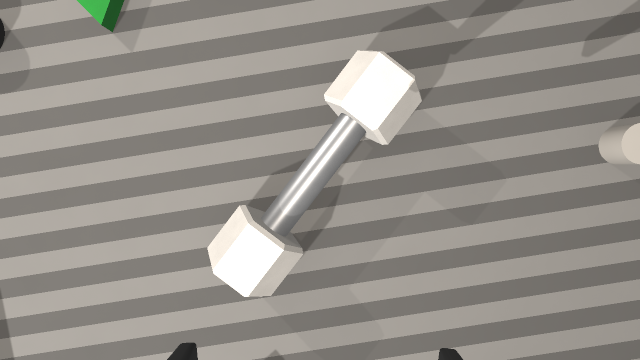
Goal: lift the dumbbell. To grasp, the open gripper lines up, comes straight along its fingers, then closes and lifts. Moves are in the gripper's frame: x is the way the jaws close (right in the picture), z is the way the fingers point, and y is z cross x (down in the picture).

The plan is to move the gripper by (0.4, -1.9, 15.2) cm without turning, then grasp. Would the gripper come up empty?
Yes

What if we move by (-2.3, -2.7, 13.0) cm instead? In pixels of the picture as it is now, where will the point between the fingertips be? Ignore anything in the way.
(287, 179)

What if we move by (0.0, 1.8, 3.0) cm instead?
(318, 337)

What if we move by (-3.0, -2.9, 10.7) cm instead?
(274, 187)

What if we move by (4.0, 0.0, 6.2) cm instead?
(394, 268)

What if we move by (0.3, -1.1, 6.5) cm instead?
(325, 245)

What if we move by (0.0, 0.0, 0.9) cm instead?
(318, 338)
